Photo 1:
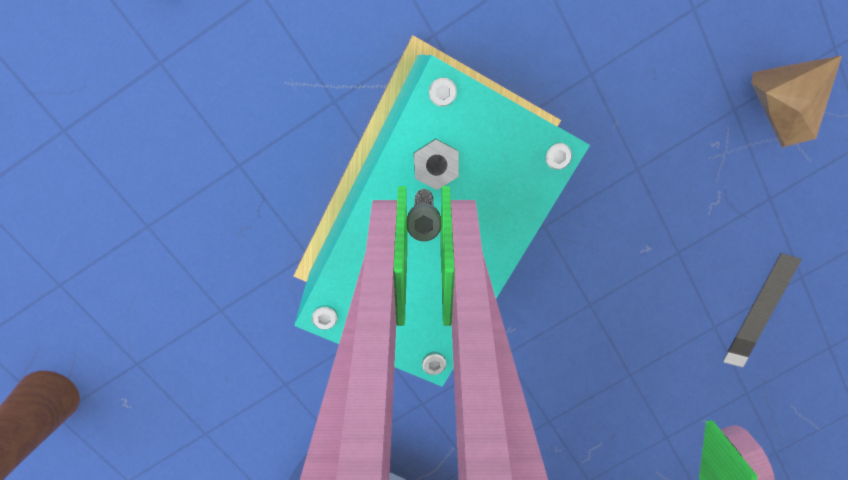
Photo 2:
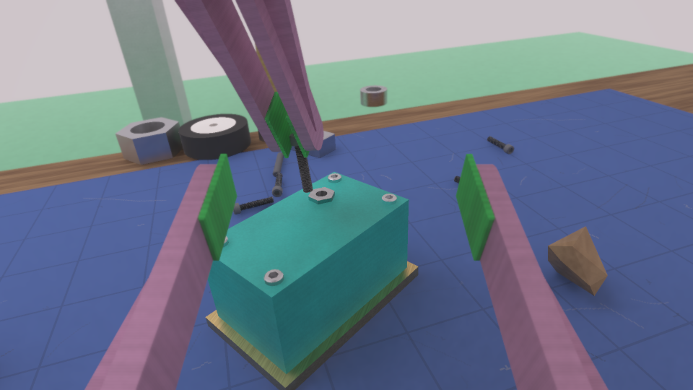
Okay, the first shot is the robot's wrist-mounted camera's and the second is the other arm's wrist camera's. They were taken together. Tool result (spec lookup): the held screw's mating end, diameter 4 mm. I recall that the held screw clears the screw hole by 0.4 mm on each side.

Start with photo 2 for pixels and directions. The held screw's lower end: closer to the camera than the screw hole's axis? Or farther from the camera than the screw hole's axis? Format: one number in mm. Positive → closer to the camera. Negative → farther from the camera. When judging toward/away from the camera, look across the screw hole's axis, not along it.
+4.5
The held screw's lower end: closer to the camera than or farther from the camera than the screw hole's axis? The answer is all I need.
Closer
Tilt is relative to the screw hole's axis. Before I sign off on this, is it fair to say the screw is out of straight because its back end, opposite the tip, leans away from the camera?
Yes
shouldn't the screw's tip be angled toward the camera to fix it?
no
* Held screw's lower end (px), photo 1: (424, 197)
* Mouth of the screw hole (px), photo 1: (436, 165)
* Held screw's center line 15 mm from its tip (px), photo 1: (424, 214)
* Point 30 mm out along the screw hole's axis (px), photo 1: (457, 200)
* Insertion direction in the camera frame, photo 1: [-0.09, -0.32, 0.94]
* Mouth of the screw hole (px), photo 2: (321, 193)
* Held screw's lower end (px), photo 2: (308, 190)
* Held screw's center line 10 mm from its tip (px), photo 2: (303, 167)
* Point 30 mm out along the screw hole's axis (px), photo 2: (314, 123)
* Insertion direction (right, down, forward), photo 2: [0.05, 0.86, 0.50]
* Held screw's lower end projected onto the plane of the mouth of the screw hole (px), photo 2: (309, 200)
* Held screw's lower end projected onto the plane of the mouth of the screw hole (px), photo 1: (422, 192)
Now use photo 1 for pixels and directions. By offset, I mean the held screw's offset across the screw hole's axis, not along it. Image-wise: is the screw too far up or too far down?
Too far down
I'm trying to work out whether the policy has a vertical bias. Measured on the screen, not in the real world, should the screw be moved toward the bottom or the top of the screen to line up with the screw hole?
Top
